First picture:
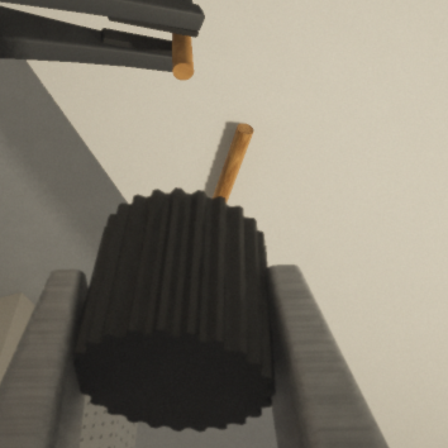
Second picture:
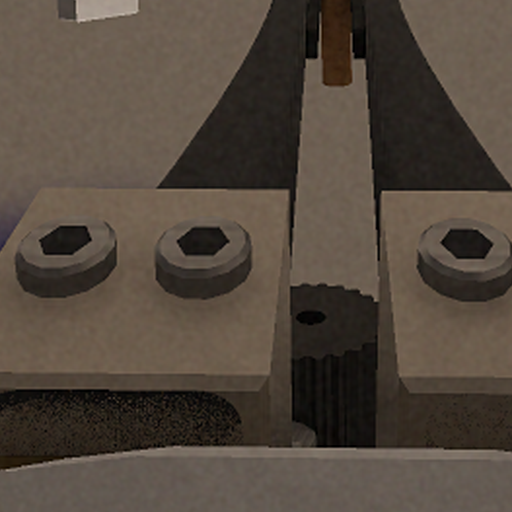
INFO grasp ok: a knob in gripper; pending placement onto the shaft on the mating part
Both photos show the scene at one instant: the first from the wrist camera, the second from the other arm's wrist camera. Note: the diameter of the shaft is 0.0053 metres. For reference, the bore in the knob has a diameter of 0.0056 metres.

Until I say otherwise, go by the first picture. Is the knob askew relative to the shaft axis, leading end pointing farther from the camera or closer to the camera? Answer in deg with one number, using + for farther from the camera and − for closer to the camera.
2

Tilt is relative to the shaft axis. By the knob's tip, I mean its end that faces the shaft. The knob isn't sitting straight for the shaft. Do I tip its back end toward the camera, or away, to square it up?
Away

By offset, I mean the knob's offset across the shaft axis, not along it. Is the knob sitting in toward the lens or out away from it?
out

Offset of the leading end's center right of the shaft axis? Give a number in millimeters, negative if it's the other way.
-1

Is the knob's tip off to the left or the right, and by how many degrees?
The right, 6°

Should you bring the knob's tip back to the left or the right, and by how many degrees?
The left, 6°
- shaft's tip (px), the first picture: (183, 71)
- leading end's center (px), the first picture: (183, 244)
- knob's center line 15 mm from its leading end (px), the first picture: (176, 325)
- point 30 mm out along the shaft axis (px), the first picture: (187, 160)
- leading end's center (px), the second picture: (311, 317)
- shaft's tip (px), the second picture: (337, 82)
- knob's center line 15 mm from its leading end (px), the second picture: (311, 396)
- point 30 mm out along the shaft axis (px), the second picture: (340, 240)
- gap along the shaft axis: 45 mm
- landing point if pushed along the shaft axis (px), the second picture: (305, 81)
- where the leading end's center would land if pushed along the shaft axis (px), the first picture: (178, 89)

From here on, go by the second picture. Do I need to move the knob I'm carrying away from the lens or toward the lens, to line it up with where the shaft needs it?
I need to move it toward the lens.

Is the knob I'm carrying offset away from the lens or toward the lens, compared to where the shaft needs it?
It's offset away from the lens.

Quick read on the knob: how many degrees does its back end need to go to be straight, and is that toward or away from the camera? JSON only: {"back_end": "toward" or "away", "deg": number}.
{"back_end": "away", "deg": 7}
